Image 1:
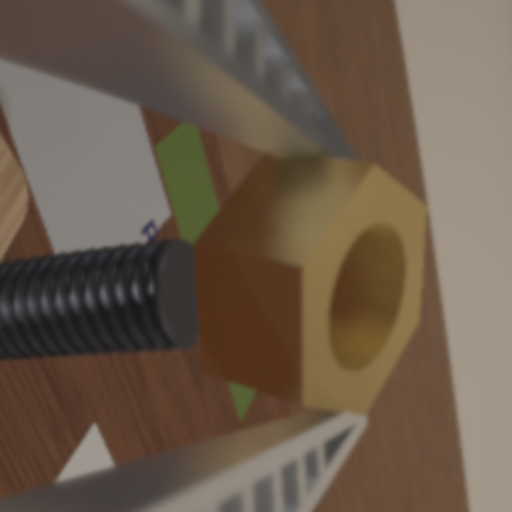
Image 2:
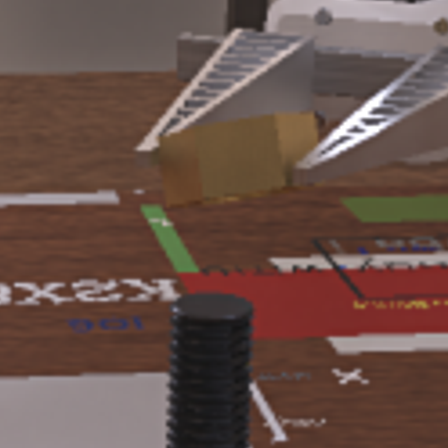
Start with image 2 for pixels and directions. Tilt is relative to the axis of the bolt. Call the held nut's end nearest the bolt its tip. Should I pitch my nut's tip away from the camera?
Yes.
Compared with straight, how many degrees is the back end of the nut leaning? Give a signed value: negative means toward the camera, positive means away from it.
+17°
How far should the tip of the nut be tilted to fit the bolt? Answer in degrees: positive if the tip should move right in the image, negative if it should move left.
-10°
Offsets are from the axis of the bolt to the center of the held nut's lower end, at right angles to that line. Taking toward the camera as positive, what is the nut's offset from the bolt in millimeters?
-15.1 mm
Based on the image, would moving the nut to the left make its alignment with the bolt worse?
No
